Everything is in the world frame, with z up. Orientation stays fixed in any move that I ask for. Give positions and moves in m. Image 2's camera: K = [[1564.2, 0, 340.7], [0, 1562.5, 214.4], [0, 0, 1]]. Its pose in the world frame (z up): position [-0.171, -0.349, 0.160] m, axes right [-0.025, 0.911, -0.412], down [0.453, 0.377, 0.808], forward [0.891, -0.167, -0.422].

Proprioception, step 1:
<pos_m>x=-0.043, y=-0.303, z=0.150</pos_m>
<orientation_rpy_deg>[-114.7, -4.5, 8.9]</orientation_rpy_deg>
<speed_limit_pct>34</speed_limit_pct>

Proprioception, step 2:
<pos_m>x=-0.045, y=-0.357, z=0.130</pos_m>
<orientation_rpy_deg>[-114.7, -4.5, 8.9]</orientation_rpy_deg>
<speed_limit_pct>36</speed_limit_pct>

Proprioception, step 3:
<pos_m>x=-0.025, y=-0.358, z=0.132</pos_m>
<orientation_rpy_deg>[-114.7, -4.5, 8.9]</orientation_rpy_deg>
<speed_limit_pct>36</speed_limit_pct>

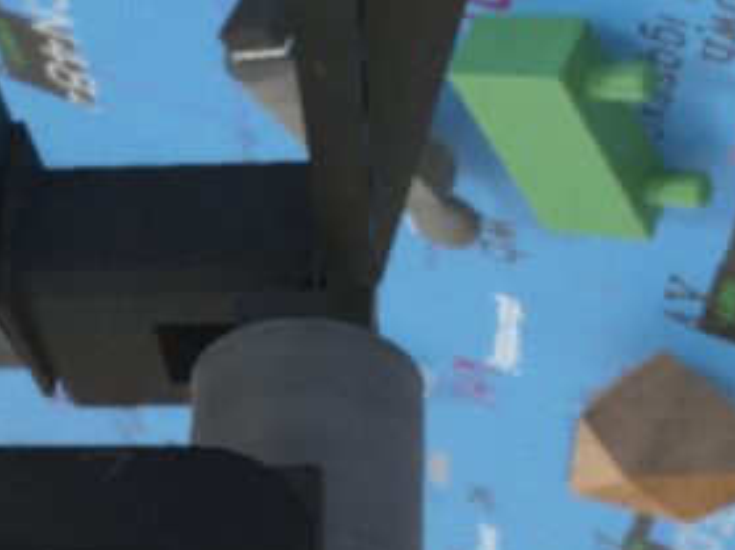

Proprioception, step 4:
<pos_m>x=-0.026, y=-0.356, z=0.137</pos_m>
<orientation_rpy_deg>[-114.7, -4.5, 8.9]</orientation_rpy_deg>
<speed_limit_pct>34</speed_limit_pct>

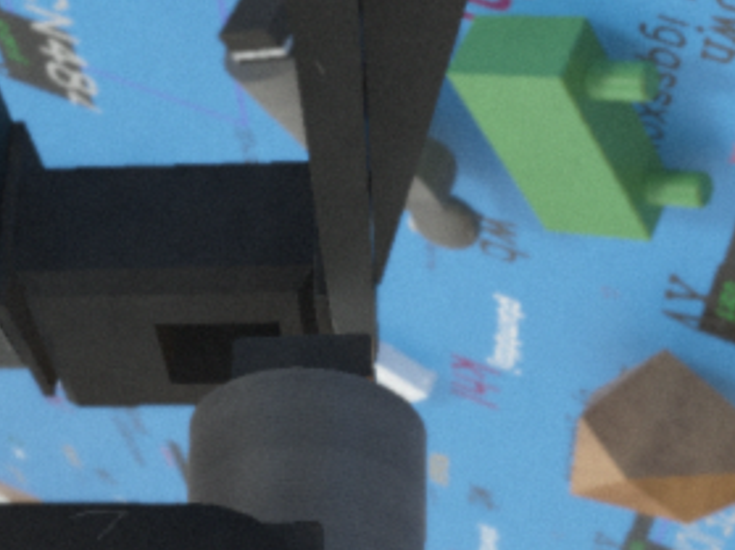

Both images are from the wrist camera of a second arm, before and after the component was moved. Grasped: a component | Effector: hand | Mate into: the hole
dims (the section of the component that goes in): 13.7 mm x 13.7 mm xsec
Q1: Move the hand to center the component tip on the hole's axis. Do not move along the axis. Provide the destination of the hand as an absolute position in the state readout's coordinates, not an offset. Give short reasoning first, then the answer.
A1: Now at x=-0.026, y=-0.356, z=0.137
Move by x=0.015, y=-0.008, z=0.006
x: -0.026 + 0.015 = -0.011
y: -0.356 - 0.008 = -0.364
z: 0.137 + 0.006 = 0.143
Final answer: x=-0.011, y=-0.364, z=0.143

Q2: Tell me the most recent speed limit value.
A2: 34%

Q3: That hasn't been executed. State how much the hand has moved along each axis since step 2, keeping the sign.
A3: x=0.019, y=0.001, z=0.007

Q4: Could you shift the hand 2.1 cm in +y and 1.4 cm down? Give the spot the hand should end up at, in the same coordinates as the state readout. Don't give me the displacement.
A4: x=-0.026, y=-0.335, z=0.123
